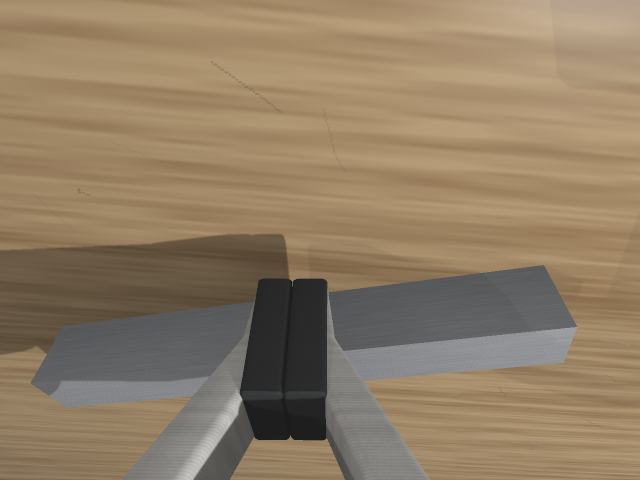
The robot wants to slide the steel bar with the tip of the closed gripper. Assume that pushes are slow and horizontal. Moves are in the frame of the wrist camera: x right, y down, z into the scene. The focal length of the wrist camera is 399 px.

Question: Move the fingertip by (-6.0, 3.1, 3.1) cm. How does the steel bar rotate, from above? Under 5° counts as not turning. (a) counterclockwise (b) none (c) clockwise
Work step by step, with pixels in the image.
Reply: The push goes from (295, 307) to (139, 377).
In the image, it goes mostly left.
The center of mass is at (285, 342). Projected to the push's height, it's at (283, 361).
The push's line passes above the center of mass.
Pushing left, above the center of mass, turns it counterclockwise.
Answer: a

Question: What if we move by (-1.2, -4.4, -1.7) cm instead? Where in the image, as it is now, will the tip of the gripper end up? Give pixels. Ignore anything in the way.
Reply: (244, 143)

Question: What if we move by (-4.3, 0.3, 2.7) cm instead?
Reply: (181, 303)
